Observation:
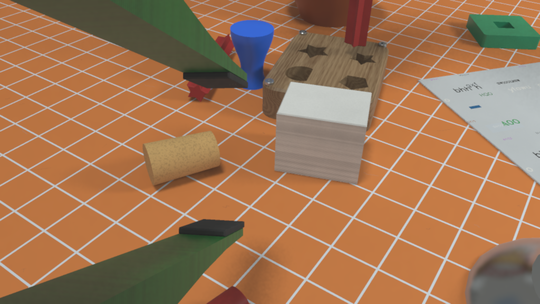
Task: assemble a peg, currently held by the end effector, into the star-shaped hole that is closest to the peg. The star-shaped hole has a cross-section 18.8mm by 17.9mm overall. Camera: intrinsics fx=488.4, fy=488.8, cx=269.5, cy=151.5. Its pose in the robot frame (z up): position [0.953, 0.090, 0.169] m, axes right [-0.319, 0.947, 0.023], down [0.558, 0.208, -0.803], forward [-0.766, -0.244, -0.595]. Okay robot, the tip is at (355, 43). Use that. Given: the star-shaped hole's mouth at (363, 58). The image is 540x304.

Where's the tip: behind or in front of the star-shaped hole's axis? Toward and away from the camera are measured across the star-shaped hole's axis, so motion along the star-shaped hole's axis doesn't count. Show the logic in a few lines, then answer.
Tip at (355, 43), star-shaped hole at (363, 58)
Gap along the axis ≈ 8.3 mm
Pushed straight in, it lands at (354, 54)
Its miss has a component of 3.0 px away from the viewer
Scale that way ≈ 0.62 px/mm
Offset = 3.0 / 0.62 = 4.8 mm
=> behind
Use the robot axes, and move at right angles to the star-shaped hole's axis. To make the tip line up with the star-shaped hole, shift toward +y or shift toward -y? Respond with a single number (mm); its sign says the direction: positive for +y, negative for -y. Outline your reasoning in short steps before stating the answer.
Move to the right ≈ 6.5 mm, along [-0.12, 0.99, 0.00]
Move away from the viewer ≈ -4.8 mm, along [-0.99, -0.12, 0.00]
y: 6.5 × 0.99 + -4.8 × -0.12 = 7.0 mm
=> +7.0
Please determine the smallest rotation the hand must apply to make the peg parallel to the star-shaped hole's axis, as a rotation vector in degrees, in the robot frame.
[0, 0, 0]
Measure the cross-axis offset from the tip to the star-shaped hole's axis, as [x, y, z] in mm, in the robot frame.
[3.9, 7.0, 0.0]
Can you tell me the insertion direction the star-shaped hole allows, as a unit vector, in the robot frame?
[0.00, 0.00, -1.00]
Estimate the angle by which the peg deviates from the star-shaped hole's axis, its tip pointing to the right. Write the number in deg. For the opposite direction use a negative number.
0
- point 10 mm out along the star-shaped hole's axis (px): (365, 45)
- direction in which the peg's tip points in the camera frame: [-0.02, 0.80, 0.60]
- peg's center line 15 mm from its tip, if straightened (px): (358, 22)
